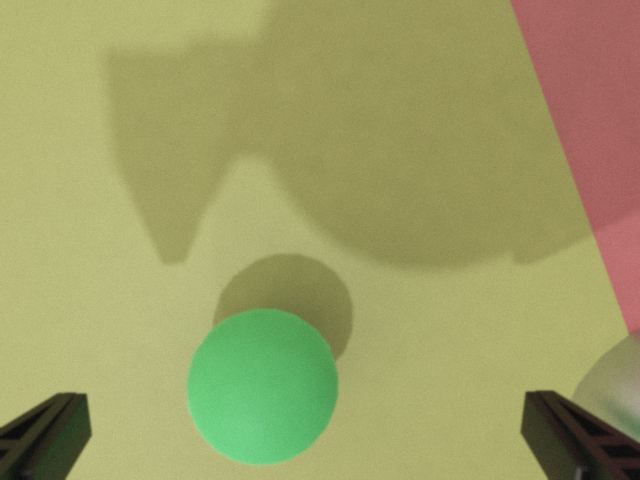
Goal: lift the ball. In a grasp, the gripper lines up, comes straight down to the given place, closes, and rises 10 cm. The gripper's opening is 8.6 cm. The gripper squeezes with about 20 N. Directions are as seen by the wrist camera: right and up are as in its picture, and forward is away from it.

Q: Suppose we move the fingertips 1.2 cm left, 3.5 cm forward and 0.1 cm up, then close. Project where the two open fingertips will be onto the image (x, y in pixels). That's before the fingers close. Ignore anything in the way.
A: (101, 368) and (428, 367)

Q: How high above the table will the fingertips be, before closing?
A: 1.3 cm

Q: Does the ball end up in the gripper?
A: Yes.
